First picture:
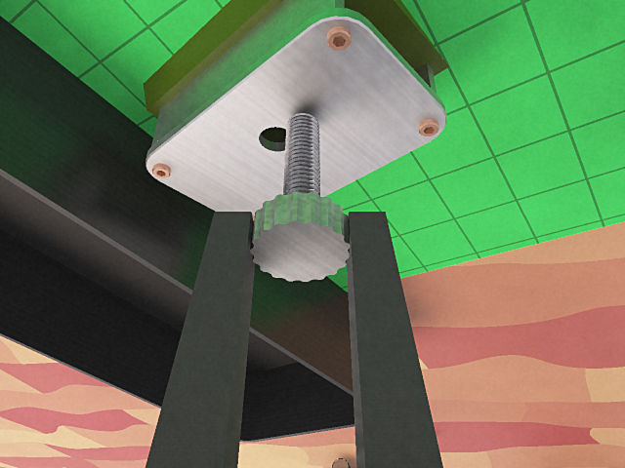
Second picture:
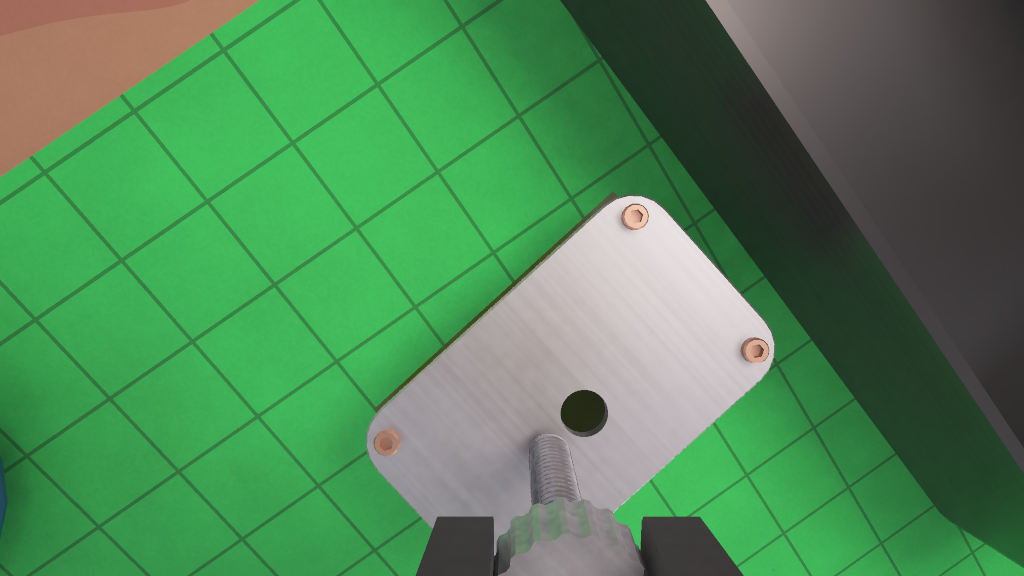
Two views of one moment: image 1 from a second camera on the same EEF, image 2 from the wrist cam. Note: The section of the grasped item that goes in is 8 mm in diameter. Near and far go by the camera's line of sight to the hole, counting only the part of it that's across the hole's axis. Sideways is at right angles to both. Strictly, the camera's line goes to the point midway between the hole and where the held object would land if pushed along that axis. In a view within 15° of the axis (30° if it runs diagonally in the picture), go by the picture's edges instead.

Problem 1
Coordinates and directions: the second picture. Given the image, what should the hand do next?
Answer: Tilt the grasped item's tail end 3° to the right and 7° nearer to the camera, pivoting on its tip. Shift the grasped item 8.7 mm to the right and 4.0 mm nearer to the camera. Then guide it straight in.
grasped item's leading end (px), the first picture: [302, 125]
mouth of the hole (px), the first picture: [276, 139]
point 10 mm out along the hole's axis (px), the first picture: [274, 170]
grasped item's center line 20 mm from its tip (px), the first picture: [301, 185]
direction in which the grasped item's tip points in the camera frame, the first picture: [0.00, -0.77, 0.64]
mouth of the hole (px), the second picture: [584, 413]
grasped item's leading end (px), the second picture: [549, 452]
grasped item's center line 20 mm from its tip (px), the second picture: [558, 515]
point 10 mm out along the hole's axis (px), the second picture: [592, 429]
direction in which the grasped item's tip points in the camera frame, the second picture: [0.00, -0.16, 0.99]
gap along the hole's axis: 1.7 mm
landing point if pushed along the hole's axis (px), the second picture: [548, 449]
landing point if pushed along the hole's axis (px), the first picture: [303, 120]
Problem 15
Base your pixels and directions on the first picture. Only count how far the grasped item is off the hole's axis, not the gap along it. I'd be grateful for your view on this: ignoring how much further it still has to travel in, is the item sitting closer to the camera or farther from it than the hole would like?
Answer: closer
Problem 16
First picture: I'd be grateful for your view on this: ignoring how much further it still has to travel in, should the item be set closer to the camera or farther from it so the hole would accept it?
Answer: farther
